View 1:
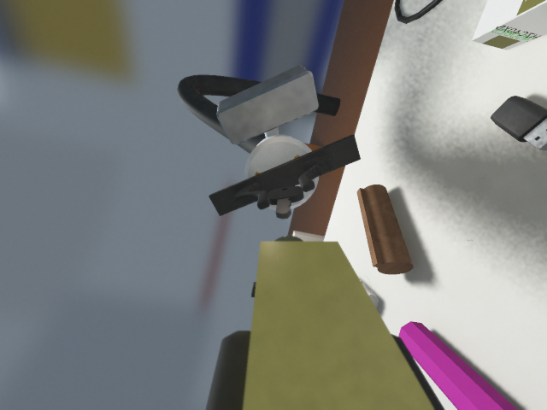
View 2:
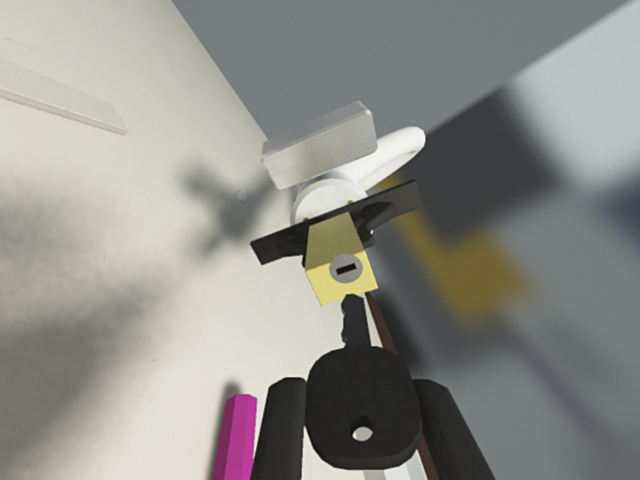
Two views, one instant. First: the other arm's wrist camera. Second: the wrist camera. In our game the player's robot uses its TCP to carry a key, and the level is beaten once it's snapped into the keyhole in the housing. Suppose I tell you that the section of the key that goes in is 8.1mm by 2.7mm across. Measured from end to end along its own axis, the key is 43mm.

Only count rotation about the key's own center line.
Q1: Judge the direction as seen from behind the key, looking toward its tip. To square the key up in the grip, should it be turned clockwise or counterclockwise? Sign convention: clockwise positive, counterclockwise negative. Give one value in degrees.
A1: +13

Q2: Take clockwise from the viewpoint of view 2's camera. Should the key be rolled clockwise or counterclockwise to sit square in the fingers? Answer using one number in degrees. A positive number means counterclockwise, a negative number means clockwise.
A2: -13

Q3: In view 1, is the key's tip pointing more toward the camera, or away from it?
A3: toward
